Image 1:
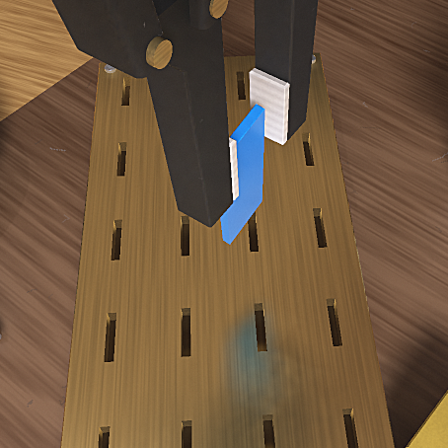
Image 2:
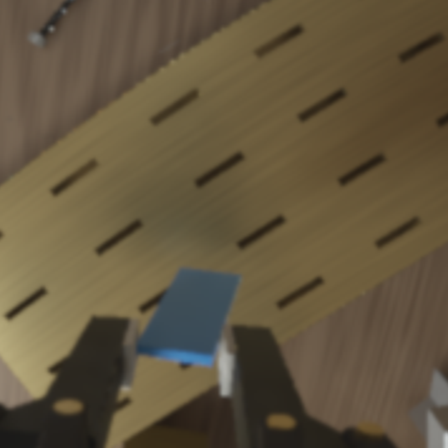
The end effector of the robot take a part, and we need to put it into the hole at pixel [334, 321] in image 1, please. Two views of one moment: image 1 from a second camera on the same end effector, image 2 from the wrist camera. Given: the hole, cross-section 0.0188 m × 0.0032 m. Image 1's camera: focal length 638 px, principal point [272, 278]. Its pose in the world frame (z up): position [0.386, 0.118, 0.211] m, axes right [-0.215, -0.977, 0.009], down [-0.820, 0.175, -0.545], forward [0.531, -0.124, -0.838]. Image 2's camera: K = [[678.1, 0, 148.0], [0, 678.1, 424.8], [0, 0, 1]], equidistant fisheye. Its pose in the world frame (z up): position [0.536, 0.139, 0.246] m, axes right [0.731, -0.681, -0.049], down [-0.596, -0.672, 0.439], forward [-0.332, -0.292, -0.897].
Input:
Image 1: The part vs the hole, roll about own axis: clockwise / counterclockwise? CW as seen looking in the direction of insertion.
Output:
Clockwise
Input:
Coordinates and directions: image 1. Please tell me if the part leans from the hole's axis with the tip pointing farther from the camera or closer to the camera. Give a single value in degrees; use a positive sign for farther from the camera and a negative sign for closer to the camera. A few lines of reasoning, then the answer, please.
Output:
Tip at [242, 220]
50 mm back along its center line: [239, 136]
If it were straight, that would be at [236, 97]
The difference has a component of 33.7 px closer to the camera
At about 2.83 px/mm, that's 33.7 / 2.83 = 11.9 mm
Its tail end leans asin(11.9 / 50) = 14° that way, so its tip points farther from the camera
So: +14
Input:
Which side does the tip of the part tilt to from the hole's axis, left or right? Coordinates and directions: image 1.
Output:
Left
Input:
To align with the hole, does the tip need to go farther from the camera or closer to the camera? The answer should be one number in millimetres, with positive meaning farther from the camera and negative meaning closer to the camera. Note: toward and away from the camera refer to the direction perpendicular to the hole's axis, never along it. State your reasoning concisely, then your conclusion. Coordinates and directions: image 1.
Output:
Image 1: tip at [242, 220], hole at [334, 321]
Image 2: tip at [210, 274], hole at [202, 353]
Let g be the gap along the axis, d the offset away from image 1's camera, and s the offset to the right in image 1
s ≈ -32.1 mm
In image 1 it looks 26.2 mm out along the axis: 0.5 g + 0.86 d + 0.13 s = 26.2
In image 2 it looks -23.1 mm out along the axis: 0.34 g - 0.34 d + 0.88 s = -23.1
Solving: g = 31.9 mm, d = 16.8 mm
So: -16.8
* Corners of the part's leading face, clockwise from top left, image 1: [255, 197], [262, 201], [229, 244], [222, 240]
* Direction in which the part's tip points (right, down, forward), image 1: [-0.03, 0.33, 0.94]
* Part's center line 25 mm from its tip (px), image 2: [195, 308]
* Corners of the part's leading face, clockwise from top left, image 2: [180, 267], [241, 274], [240, 283], [180, 275]
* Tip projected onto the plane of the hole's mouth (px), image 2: [207, 253]
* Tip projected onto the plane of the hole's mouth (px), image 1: [245, 275]
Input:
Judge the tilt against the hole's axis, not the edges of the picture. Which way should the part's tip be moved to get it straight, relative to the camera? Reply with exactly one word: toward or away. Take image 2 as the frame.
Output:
away
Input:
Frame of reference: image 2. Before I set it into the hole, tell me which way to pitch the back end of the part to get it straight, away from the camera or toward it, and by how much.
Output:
Toward the camera by 7°
